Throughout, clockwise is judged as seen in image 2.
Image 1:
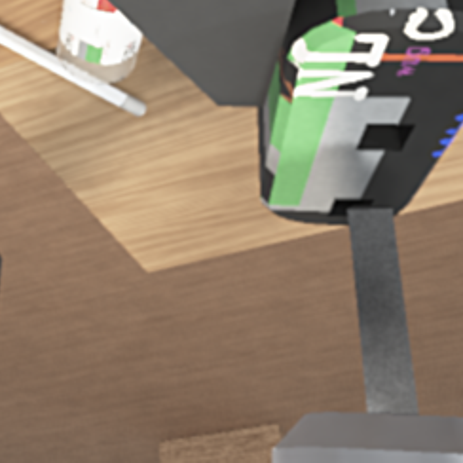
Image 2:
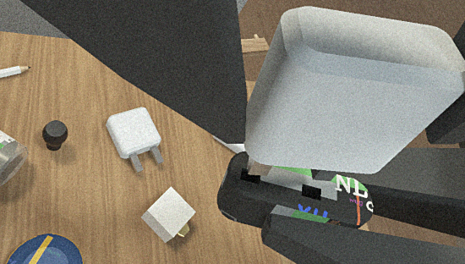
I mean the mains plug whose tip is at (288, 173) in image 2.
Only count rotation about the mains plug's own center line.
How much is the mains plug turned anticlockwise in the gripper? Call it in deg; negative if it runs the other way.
5

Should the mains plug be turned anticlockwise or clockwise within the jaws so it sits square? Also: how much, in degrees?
5 degrees clockwise
